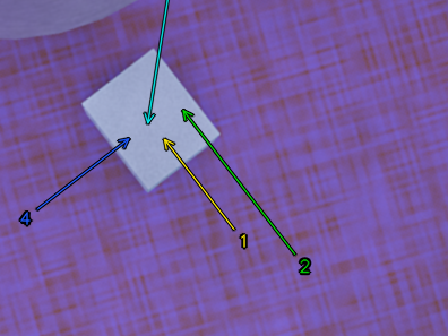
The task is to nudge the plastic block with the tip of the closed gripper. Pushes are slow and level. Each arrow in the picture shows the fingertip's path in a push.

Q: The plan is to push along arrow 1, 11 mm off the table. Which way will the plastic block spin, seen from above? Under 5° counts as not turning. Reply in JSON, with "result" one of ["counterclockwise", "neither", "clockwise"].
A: {"result": "neither"}
